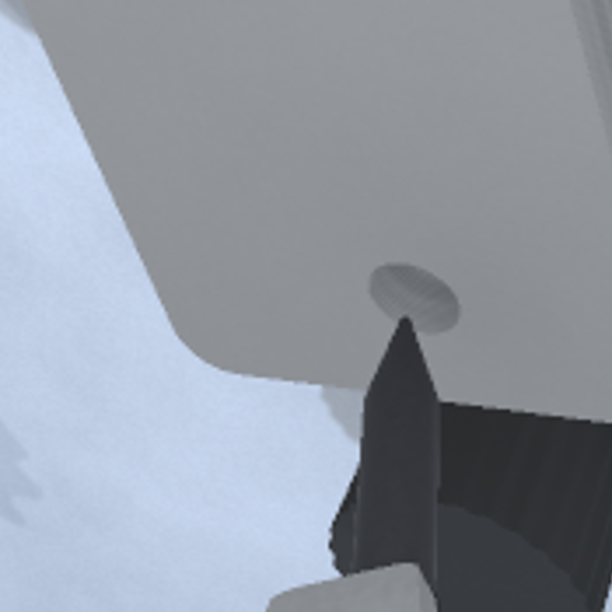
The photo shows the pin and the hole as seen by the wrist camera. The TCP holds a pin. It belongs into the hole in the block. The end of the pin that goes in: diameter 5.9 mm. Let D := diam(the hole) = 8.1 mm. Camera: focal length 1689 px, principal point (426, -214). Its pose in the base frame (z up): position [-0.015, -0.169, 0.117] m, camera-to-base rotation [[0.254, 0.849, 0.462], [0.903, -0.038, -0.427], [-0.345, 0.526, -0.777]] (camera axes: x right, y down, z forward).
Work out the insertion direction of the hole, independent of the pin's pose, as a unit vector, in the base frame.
[0.00, 0.00, -1.00]
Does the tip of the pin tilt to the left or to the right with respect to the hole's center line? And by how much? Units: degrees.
Left, 16°
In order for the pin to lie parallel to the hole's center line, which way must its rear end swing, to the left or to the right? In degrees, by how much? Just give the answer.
Left, 16°
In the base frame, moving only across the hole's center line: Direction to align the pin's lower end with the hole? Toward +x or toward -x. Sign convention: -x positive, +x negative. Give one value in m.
0.000
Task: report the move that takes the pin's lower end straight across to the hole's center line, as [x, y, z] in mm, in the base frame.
[-0.2, 0.0, 0.0]
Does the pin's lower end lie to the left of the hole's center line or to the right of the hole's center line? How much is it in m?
0.000 m
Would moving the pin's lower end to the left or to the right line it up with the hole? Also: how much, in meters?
0.000 m
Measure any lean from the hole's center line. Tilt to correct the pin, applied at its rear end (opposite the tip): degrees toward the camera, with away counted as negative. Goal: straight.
-12°
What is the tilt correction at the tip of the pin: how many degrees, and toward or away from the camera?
12° toward the camera
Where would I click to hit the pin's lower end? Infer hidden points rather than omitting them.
(405, 320)
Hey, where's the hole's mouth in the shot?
(413, 298)
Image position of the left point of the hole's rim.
(369, 276)
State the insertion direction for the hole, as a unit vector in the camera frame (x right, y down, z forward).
[0.35, -0.53, 0.78]
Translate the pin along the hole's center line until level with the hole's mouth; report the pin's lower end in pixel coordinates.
(414, 300)
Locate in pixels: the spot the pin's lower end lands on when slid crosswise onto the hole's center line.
(404, 318)
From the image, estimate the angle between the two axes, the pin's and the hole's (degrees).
20°
